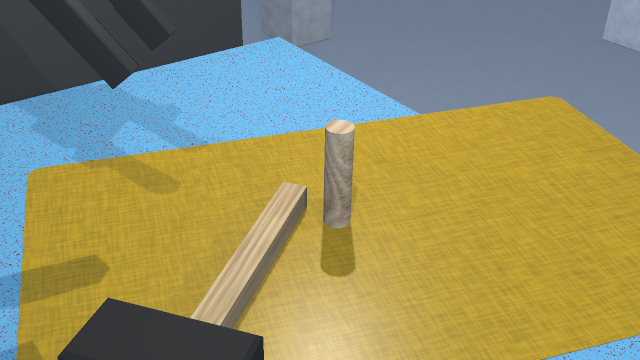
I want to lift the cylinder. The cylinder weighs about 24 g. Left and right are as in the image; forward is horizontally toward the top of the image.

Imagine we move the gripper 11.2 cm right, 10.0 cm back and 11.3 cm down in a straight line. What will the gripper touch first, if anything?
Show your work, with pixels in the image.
Path of the gripper's tip: (146, 58) to (294, 263)
Height above the table: 14.8 cm to 3.5 cm
Nothing is in the way.
Answer: Nothing
